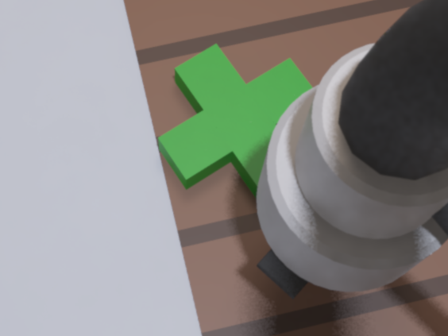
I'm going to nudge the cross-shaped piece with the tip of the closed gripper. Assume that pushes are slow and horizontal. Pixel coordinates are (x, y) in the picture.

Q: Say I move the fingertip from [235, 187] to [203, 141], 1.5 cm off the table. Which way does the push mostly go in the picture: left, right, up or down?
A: up

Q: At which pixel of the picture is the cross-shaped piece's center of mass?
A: [238, 123]

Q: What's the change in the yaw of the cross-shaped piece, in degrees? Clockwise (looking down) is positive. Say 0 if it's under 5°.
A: 21
